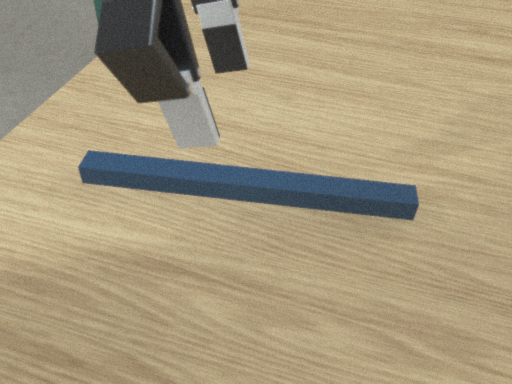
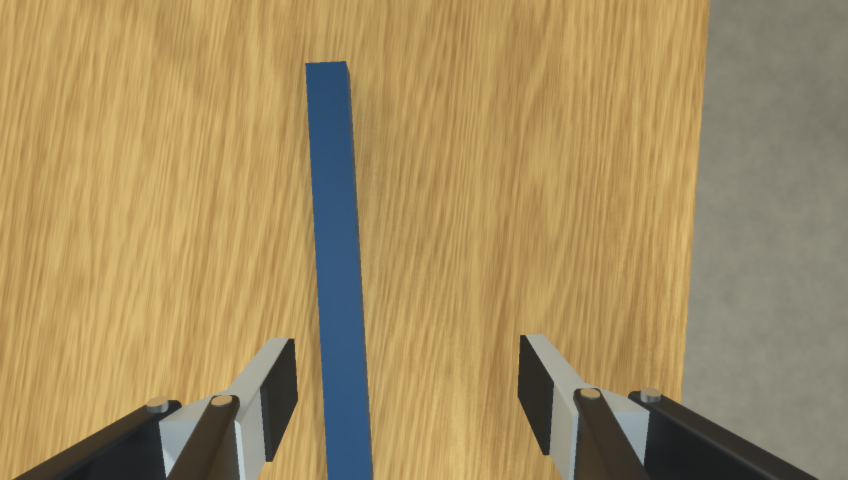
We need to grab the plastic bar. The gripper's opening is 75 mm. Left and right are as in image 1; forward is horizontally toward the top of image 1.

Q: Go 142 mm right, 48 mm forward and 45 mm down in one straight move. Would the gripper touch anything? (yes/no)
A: no
